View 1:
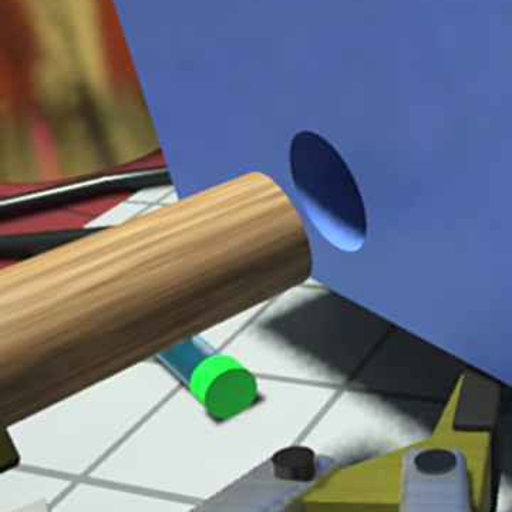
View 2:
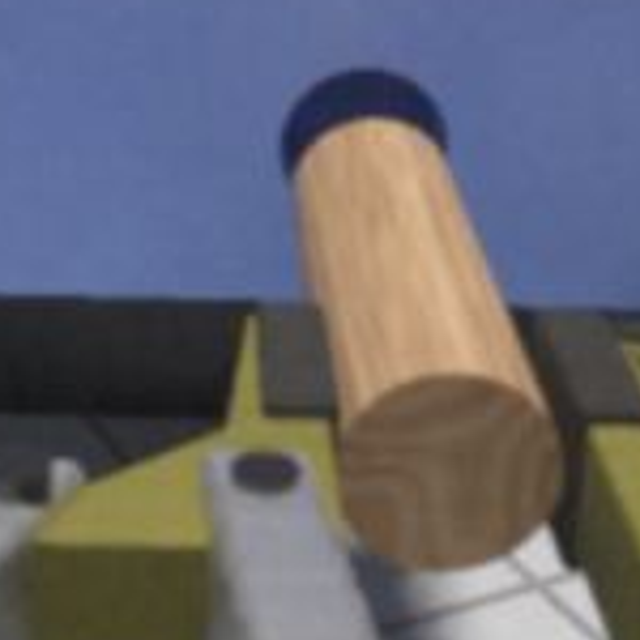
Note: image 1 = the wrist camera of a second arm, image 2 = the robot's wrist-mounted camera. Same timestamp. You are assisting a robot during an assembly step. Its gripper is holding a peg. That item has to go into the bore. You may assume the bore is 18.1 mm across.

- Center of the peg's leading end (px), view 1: [276, 228]
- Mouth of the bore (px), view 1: [327, 192]
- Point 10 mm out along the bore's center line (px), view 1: [264, 219]
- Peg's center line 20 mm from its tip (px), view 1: [134, 291]
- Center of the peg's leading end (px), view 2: [372, 195]
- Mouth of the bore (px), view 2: [363, 148]
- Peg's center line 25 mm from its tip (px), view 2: [401, 301]
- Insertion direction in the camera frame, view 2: [-0.01, -0.33, 0.94]
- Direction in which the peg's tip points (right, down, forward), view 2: [-0.01, -0.33, 0.94]
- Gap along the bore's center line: 8.7 mm
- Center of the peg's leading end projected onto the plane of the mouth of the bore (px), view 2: [364, 165]
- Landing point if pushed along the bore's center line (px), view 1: [330, 204]

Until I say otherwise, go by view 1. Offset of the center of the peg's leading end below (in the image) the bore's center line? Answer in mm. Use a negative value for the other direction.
1.8

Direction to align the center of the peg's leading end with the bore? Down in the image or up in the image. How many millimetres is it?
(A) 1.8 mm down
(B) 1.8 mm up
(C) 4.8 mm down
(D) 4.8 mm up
B

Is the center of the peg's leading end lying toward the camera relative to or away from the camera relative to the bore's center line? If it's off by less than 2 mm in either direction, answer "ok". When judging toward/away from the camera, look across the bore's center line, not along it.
ok

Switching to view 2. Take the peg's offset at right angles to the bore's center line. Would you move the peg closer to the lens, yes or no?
Yes

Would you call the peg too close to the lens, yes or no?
No
